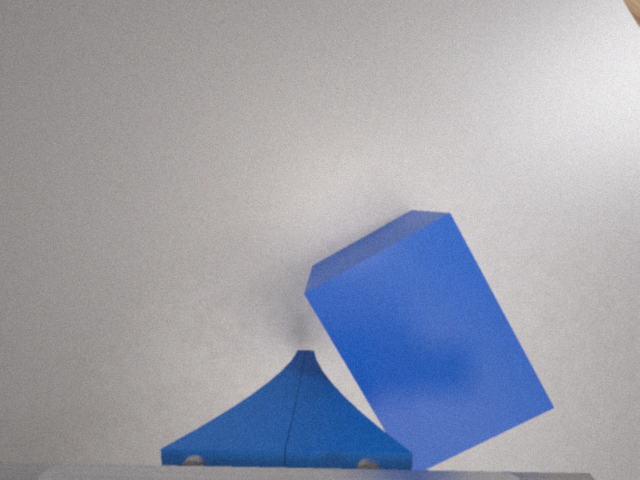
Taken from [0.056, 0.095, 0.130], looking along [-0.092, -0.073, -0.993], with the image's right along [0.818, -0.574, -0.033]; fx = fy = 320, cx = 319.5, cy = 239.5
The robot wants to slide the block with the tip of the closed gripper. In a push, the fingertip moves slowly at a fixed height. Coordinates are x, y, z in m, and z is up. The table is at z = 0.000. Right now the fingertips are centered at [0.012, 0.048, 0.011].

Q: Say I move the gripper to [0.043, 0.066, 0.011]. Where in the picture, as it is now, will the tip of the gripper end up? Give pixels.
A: [345, 287]

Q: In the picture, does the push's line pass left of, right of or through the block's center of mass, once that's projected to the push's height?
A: Left of it

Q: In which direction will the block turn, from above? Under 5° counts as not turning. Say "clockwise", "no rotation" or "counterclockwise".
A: clockwise

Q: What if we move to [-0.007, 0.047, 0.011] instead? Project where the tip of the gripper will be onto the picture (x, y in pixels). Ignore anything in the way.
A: [268, 392]
